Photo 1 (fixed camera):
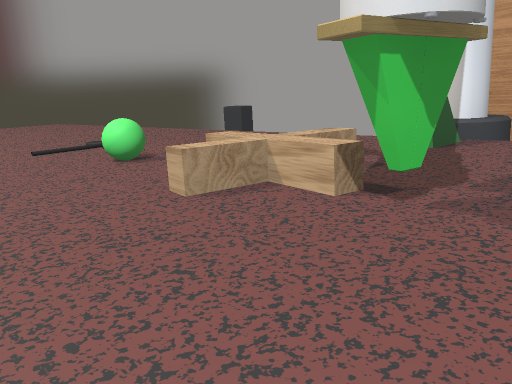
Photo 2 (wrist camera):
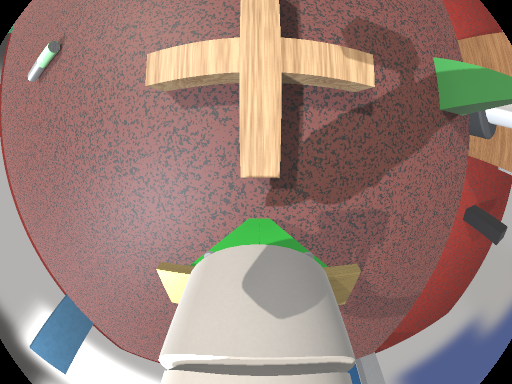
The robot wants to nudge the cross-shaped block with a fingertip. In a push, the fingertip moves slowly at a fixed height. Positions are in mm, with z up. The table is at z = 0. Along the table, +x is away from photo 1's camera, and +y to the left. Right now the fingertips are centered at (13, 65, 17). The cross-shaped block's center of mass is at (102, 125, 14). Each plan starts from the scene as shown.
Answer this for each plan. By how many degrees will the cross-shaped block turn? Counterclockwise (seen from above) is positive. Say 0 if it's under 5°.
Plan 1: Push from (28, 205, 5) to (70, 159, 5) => 0
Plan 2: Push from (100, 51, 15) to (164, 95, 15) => 33
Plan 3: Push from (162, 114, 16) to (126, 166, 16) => 31
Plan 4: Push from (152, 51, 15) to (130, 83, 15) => 0
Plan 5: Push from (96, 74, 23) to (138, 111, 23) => 27
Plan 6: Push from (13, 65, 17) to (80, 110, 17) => 0
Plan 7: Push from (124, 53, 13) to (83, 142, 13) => -20
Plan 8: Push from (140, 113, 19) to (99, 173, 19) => 42
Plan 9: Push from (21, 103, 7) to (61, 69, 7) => 17
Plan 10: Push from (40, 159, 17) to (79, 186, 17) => -20
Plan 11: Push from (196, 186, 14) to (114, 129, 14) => 0
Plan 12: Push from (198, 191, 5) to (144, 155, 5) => 0
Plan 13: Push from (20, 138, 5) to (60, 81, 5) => 26
